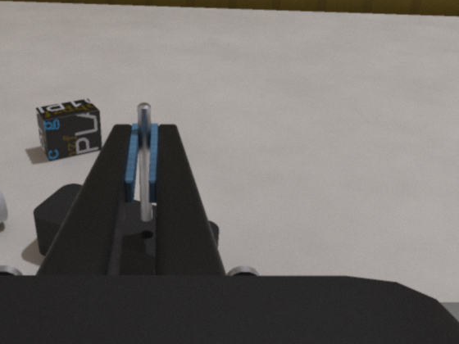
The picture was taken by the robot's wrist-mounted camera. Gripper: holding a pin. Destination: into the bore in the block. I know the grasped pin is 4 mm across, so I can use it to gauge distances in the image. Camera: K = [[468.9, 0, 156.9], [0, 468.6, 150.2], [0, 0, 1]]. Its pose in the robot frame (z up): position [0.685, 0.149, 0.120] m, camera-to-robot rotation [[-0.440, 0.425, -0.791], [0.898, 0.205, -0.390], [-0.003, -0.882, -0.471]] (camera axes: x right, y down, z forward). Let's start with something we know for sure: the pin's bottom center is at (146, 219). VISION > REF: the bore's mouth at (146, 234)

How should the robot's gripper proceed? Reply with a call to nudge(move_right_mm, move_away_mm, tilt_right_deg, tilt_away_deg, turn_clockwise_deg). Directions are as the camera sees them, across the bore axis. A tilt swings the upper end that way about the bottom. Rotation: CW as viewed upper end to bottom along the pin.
nudge(0.0, -0.3, 0, 0, 0)
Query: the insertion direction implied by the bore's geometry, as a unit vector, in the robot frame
[0.00, 0.00, -1.00]
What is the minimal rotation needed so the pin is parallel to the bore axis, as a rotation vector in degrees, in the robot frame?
[0, 0, 0]
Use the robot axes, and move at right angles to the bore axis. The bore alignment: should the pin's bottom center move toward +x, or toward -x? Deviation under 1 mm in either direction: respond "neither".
neither
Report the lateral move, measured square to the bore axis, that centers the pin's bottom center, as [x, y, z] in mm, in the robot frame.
[0.3, 0.1, 0.0]
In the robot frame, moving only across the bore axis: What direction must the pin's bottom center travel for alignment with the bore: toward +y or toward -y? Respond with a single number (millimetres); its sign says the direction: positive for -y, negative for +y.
-0.1
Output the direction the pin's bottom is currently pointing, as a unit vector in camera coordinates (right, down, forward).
[0.01, 0.88, 0.47]
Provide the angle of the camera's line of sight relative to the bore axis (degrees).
52
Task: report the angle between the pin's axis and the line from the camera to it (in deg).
53
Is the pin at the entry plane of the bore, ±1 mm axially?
no
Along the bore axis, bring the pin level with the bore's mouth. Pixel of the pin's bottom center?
(146, 234)
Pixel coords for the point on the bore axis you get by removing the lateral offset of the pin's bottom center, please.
(146, 219)
